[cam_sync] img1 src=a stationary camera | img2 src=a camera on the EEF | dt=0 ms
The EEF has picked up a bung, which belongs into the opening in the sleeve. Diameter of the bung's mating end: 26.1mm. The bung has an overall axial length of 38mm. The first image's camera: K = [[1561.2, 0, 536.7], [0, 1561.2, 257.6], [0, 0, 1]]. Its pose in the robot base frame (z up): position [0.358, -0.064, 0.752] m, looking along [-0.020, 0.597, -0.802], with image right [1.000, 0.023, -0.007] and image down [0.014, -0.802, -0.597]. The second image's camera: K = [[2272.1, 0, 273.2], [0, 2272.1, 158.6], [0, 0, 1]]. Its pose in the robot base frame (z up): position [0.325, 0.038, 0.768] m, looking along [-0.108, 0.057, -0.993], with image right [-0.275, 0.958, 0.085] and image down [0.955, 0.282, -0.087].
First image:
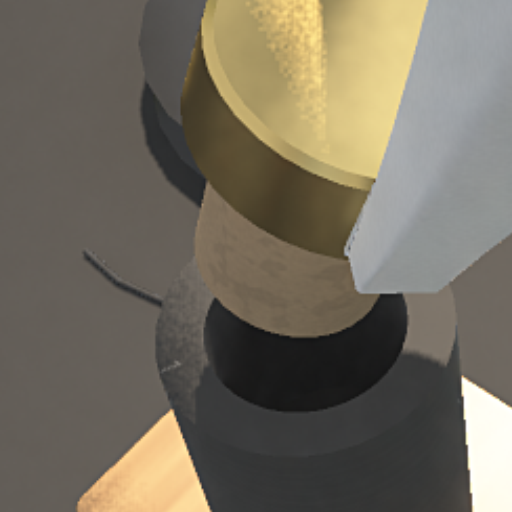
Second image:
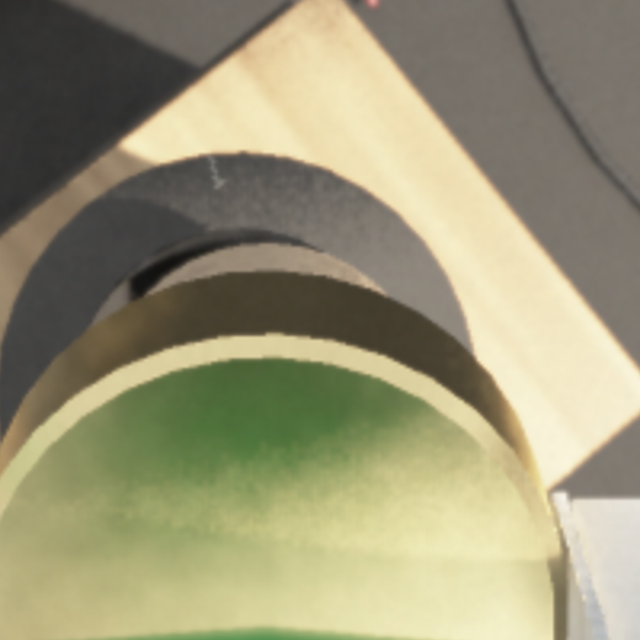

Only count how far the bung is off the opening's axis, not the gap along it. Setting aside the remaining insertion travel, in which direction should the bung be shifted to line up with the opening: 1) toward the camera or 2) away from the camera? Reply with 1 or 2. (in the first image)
1
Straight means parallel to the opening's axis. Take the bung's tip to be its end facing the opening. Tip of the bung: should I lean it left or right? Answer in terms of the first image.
Right.
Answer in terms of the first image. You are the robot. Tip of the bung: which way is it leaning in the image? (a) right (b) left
b
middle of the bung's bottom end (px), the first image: (291, 255)
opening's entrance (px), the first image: (306, 324)
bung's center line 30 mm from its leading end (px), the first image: (354, 101)
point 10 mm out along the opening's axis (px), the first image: (296, 280)
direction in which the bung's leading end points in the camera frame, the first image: [-0.35, 0.57, 0.74]
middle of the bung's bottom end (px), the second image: (266, 395)
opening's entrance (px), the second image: (239, 391)
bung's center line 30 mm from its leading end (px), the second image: (266, 569)
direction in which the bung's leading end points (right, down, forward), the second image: [0.00, -0.27, 0.96]
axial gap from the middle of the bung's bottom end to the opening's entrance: 14 mm
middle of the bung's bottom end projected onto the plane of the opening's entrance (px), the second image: (252, 392)
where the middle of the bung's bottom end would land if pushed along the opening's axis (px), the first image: (305, 318)
